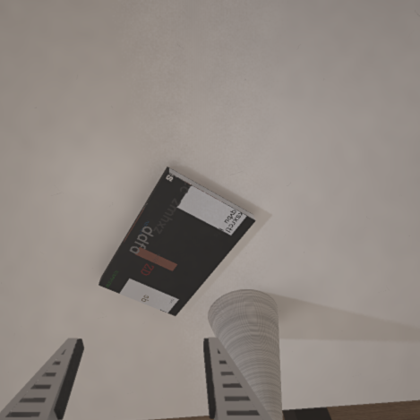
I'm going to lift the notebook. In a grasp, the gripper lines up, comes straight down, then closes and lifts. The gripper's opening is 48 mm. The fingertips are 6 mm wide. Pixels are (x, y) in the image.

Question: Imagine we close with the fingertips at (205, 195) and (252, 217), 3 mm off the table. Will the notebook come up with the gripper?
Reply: No
